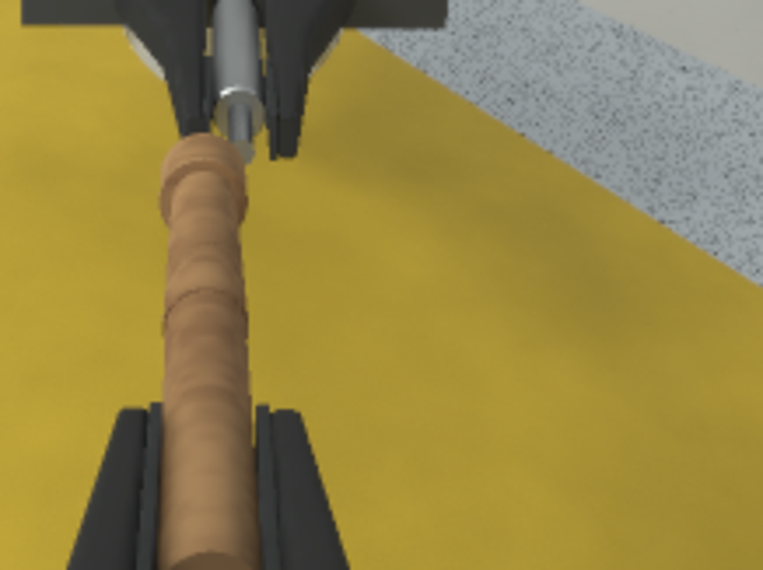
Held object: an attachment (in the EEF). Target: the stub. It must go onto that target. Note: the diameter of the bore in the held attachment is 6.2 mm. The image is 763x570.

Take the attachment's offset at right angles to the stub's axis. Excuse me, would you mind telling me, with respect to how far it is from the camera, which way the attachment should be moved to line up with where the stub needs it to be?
Farther from the camera
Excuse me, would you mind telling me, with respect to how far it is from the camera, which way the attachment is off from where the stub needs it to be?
Too near the camera
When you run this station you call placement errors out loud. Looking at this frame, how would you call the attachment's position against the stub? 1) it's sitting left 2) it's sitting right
1
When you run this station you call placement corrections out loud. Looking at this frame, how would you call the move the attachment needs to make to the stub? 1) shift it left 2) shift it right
2
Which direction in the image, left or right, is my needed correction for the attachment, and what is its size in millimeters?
Right, 7.6 mm
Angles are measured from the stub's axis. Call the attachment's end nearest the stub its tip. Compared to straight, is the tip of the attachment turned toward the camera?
Yes
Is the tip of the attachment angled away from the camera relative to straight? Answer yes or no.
no
